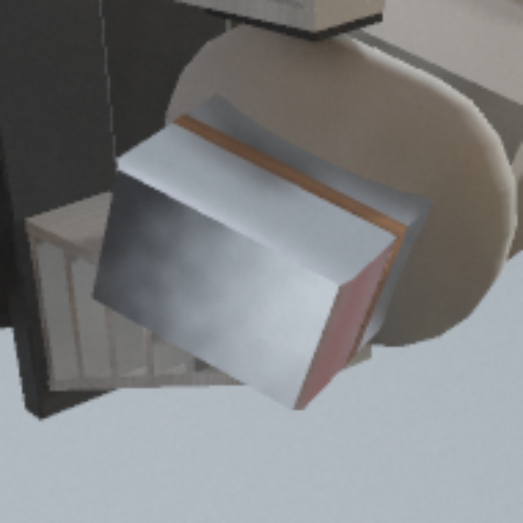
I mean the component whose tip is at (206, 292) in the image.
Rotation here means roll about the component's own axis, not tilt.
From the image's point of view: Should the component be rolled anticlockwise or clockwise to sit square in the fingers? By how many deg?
19 deg anticlockwise
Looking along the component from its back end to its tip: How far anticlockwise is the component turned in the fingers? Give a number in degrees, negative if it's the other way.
19
